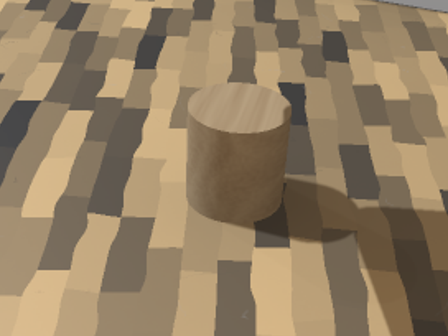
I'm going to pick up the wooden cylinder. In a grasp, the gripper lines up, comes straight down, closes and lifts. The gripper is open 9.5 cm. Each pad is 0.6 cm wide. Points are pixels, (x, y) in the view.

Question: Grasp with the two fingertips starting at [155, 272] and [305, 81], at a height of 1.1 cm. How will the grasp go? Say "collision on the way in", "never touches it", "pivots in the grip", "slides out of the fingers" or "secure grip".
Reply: secure grip
